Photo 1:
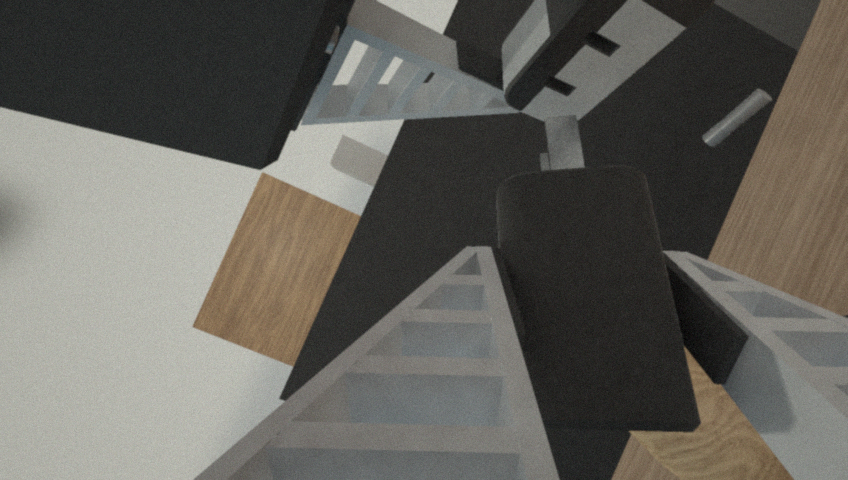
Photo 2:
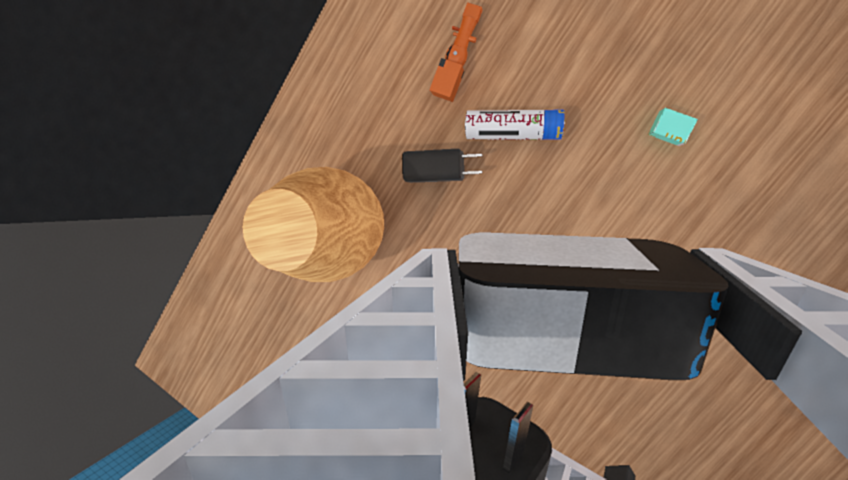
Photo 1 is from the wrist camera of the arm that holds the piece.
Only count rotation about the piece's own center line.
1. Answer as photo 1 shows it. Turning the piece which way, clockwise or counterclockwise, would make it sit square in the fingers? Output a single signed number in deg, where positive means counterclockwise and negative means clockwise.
-10.4
